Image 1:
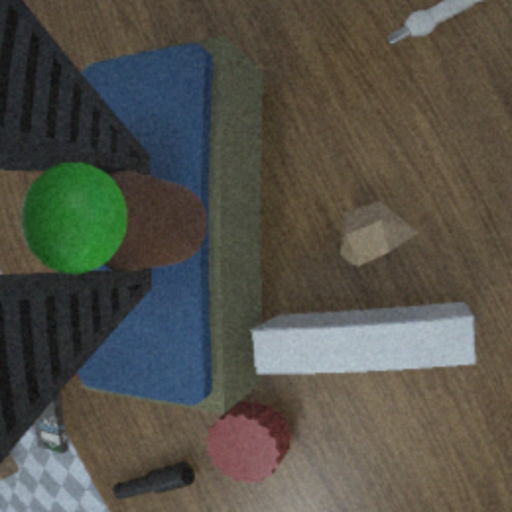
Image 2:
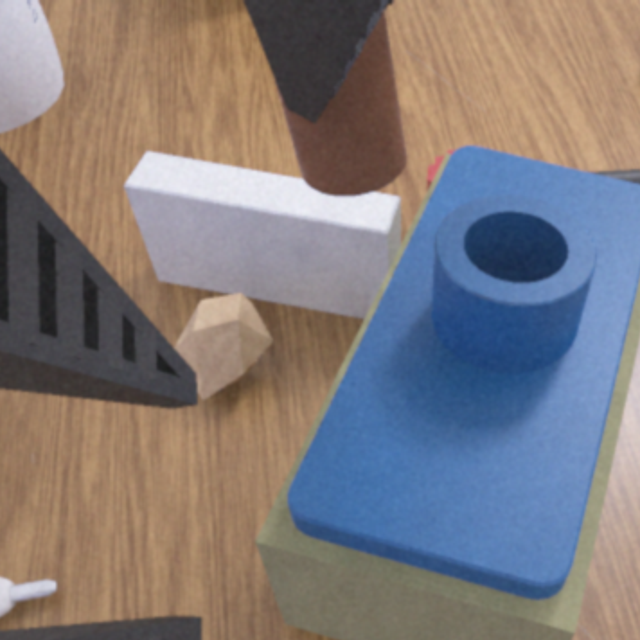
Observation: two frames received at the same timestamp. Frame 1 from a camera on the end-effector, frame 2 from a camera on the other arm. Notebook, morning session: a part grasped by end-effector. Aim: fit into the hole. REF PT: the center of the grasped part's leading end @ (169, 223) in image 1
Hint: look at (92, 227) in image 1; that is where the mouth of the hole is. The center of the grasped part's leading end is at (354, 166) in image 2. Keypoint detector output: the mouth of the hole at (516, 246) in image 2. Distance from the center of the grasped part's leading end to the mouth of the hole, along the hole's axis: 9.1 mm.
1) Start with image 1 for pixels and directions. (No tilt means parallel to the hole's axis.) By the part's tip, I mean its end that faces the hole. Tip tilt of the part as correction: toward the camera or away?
As correction, the tip should be tilted 9° toward the camera.
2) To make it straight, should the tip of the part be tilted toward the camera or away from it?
The tip should be tilted 9° toward the camera.
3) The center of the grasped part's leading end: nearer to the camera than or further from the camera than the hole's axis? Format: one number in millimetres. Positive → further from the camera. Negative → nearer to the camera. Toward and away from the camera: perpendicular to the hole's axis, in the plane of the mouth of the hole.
-33
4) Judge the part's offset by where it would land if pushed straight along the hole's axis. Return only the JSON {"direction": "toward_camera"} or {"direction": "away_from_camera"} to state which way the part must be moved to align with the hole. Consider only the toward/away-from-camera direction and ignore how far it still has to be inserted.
{"direction": "away_from_camera"}
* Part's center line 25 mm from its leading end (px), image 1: (125, 221)
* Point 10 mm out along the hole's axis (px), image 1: (70, 226)
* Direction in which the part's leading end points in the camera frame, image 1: [0.07, -0.01, 1.00]
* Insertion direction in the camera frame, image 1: [0.22, 0.00, 0.97]
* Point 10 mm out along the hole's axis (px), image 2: (522, 201)
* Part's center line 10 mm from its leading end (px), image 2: (343, 113)
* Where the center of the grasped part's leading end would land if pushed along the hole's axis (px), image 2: (357, 208)
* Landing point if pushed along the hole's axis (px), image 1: (186, 224)
